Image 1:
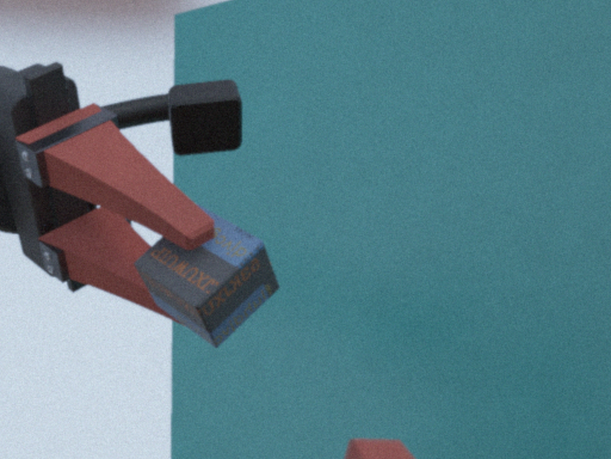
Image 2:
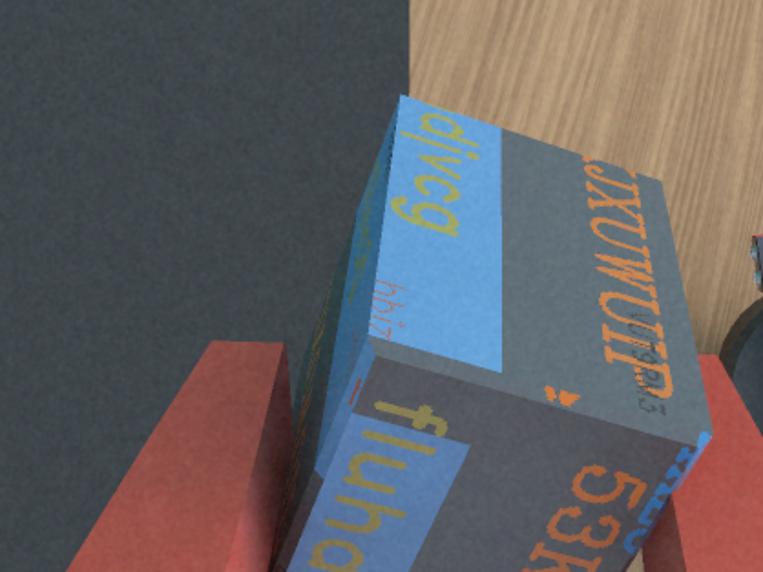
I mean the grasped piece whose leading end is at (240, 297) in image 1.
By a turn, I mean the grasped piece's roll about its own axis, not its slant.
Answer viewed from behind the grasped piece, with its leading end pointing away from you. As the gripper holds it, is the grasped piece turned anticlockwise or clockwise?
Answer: clockwise
